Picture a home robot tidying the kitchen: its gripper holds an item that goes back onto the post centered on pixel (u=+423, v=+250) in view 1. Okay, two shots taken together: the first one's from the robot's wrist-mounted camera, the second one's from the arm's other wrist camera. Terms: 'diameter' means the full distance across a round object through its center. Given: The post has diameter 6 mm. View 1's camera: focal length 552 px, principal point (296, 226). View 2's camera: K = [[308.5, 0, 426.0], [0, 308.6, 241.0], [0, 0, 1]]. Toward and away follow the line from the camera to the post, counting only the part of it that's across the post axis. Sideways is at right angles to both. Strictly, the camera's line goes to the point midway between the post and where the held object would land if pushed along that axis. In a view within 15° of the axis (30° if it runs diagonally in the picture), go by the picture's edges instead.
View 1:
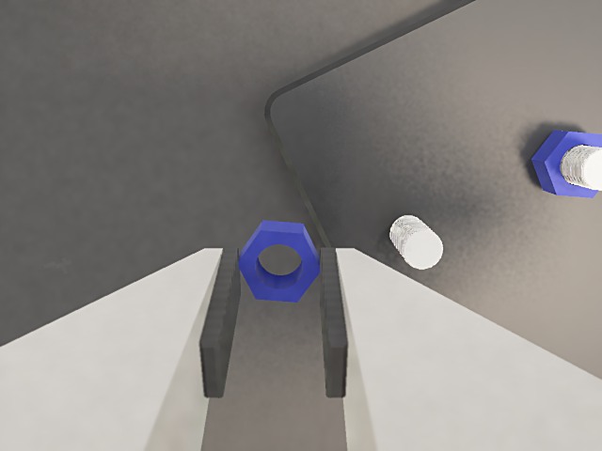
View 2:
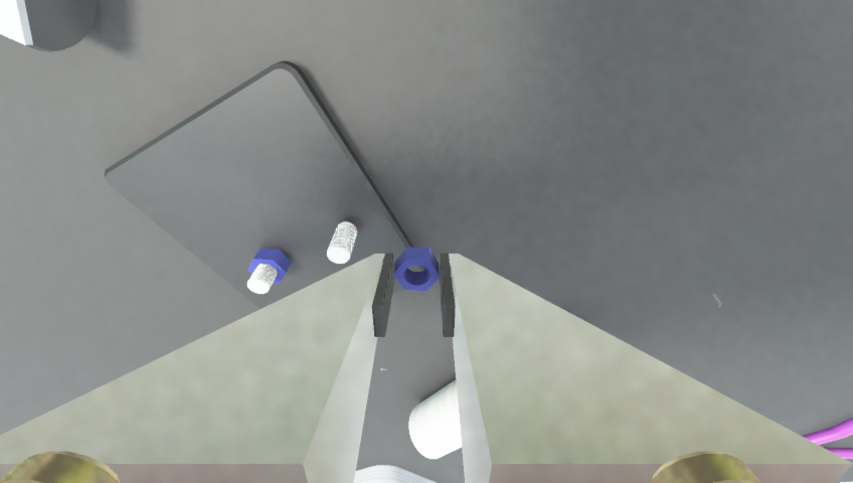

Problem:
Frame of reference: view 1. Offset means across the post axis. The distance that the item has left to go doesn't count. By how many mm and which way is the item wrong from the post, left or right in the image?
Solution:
19.0 mm left
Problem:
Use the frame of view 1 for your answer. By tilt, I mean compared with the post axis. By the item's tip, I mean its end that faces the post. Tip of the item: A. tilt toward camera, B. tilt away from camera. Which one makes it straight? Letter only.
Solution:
B
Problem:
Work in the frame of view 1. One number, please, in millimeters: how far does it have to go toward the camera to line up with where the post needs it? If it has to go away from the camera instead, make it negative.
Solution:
-7.7 mm
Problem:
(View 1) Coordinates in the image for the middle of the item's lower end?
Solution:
(280, 254)
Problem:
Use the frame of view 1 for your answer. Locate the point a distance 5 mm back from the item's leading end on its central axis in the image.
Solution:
(279, 266)
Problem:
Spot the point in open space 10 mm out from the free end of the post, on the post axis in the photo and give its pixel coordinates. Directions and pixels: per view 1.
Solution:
(441, 270)
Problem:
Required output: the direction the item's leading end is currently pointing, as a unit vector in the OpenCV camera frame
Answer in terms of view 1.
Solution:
[0.00, -0.28, 0.96]
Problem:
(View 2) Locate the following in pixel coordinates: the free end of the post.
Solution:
(338, 255)
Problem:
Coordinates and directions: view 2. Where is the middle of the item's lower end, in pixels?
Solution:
(417, 262)
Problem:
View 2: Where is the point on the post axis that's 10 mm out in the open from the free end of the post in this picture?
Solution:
(328, 283)
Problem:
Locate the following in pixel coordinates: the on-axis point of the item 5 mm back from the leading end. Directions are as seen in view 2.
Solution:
(416, 275)
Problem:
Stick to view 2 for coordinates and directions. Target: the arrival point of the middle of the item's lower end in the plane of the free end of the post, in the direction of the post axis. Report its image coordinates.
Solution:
(417, 256)
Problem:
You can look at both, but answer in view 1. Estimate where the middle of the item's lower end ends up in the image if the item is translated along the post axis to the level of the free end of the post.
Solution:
(280, 250)
